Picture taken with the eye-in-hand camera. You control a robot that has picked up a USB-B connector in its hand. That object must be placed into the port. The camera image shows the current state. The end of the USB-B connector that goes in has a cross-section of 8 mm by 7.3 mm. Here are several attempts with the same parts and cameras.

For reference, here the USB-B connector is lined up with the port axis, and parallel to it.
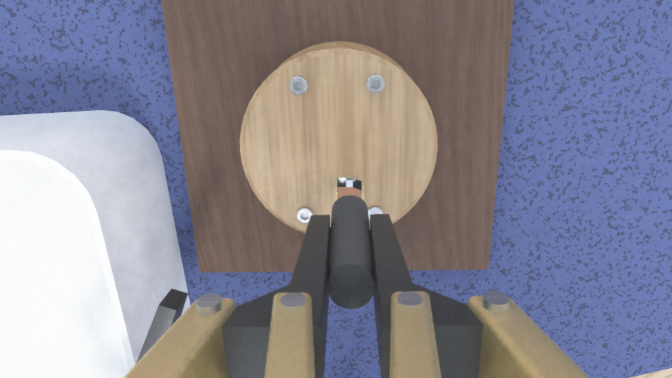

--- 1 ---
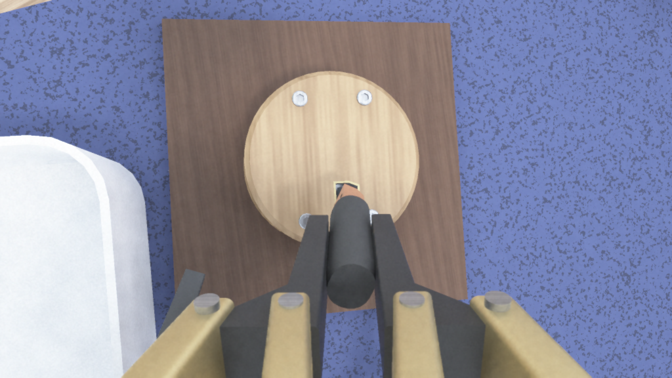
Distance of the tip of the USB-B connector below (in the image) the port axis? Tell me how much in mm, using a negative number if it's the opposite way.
2

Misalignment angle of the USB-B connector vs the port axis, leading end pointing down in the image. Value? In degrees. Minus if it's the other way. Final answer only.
-23
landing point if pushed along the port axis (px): (337, 199)

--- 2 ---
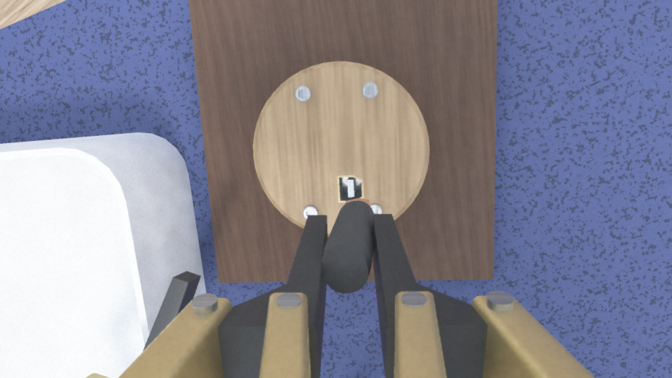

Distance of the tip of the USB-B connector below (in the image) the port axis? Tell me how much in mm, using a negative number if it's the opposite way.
2

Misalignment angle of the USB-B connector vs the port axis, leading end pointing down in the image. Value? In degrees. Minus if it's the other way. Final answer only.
0
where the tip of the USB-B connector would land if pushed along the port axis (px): (362, 194)
